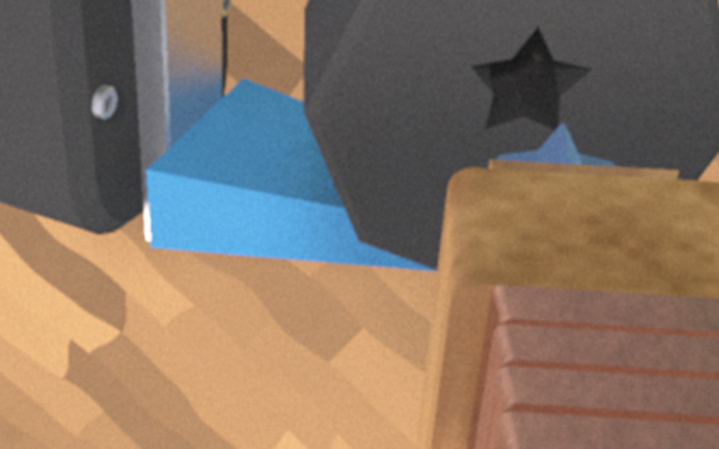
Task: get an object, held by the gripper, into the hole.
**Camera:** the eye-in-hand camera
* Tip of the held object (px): [552, 173]
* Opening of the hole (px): [528, 85]
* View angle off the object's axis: 33.4°

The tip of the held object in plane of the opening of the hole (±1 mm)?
No
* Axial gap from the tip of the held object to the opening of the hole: 18.2 mm
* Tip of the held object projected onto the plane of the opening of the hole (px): [534, 92]

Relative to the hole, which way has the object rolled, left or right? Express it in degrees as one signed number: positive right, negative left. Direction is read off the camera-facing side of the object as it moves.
0.0

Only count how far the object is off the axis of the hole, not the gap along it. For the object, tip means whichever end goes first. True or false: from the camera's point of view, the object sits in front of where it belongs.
False

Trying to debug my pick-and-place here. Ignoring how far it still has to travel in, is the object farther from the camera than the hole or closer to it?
Farther
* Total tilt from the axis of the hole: 3.5°
